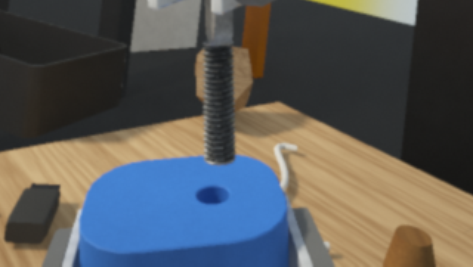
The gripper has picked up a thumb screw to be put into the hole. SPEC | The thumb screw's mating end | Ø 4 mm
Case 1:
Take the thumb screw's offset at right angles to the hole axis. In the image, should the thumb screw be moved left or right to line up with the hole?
Left
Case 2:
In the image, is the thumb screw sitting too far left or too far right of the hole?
Right
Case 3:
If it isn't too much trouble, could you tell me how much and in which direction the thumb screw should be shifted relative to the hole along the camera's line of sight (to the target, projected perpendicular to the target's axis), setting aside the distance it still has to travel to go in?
15 mm away from the camera
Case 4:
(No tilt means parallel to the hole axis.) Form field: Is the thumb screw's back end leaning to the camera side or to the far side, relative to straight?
The back end leans 6.0° to the far side.
